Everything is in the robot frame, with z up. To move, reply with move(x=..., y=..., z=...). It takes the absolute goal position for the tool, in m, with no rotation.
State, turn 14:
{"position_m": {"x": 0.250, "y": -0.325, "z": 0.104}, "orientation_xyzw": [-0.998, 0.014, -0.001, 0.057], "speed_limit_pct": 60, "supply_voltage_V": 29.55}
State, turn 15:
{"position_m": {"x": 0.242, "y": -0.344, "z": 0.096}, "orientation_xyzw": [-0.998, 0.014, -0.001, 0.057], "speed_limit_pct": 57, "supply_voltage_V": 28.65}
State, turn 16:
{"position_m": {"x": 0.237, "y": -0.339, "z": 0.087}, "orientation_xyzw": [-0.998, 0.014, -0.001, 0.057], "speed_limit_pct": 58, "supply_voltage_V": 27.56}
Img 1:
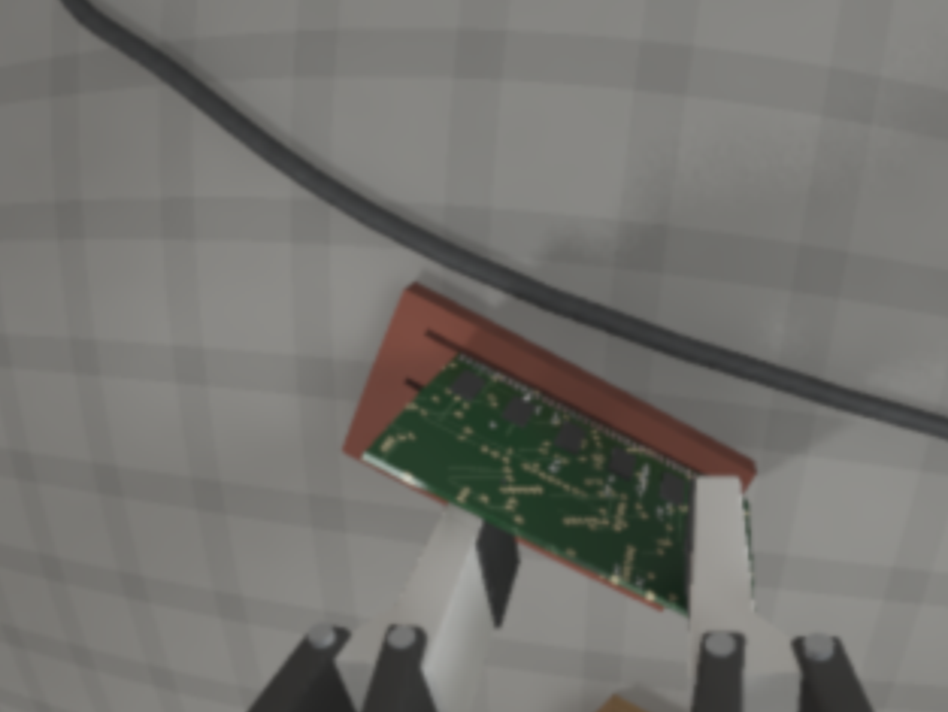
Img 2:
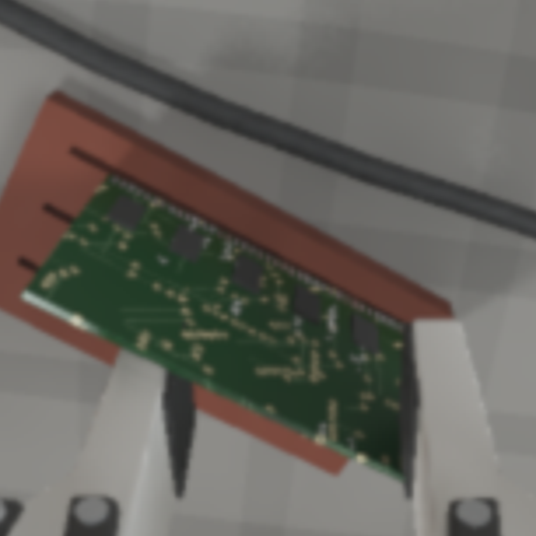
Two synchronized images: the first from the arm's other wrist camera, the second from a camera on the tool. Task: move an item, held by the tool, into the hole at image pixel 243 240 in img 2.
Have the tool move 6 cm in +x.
move(x=0.297, y=-0.339, z=0.087)
